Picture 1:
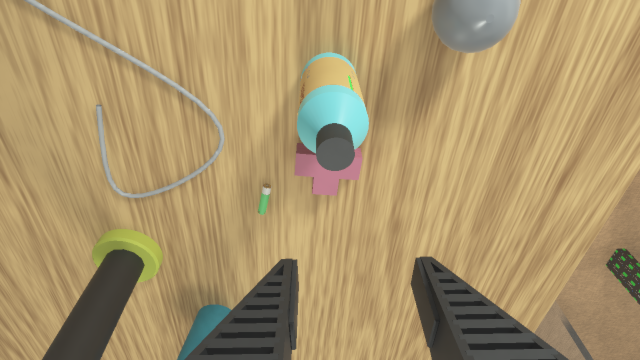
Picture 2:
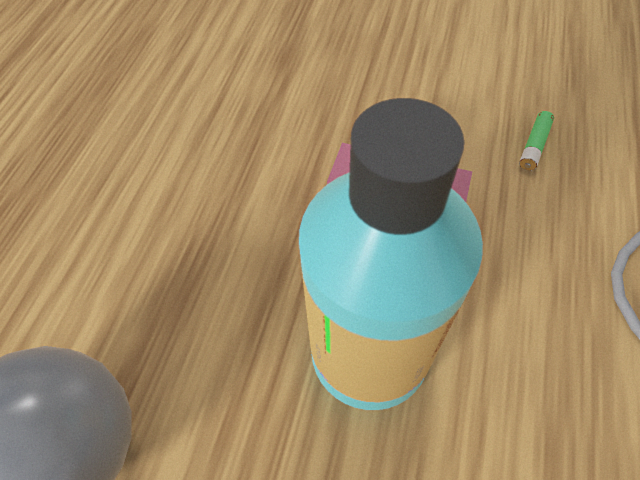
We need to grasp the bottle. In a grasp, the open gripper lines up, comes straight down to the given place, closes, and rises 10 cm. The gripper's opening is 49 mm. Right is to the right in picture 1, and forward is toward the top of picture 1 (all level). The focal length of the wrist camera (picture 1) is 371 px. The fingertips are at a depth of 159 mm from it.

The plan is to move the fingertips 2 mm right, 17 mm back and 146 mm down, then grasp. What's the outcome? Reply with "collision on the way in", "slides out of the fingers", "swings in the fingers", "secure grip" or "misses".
secure grip

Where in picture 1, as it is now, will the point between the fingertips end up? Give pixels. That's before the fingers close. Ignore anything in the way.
[339, 142]
